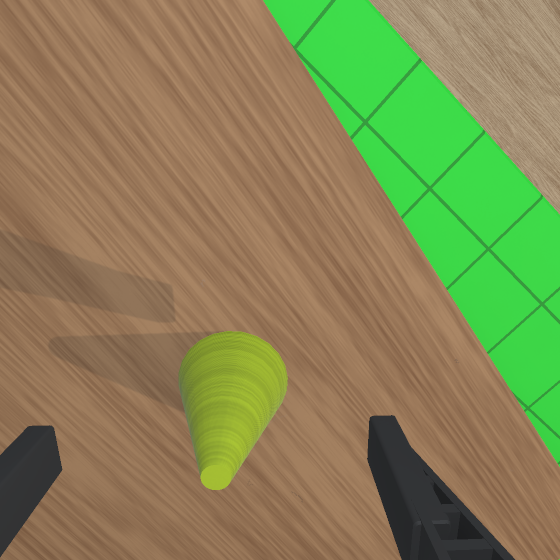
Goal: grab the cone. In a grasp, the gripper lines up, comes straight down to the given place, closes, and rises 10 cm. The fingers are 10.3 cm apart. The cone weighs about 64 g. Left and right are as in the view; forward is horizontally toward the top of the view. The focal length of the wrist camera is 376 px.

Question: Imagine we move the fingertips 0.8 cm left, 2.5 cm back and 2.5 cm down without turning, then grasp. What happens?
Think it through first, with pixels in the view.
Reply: Open fingertips: (80, 458) and (329, 450)
Their height above the table: 4.6 cm
Way in: clear.
The fingers overlap it by 2.0 cm from their tips.
Width at the pads: 2.4 cm
Once gripped, the pads press on it about 20° from head-on.
Weight: about 64 g
Center of mass: (229, 403), 0.5 cm horizontally from the middle of where it's gripped
The pads can hold that.
Answer: It's held firmly, and lifts cleanly.

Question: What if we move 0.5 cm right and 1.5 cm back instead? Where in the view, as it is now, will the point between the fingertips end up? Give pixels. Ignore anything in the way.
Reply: (231, 478)

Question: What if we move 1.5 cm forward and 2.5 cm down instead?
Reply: (222, 366)

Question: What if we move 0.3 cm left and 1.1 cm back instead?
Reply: (207, 469)

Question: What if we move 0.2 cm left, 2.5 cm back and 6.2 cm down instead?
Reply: (231, 402)

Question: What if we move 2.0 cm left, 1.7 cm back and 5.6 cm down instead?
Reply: (192, 395)

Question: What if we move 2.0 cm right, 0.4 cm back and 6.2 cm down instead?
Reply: (272, 364)

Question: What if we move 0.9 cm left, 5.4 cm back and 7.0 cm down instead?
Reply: (221, 440)

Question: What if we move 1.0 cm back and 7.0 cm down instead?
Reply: (234, 367)
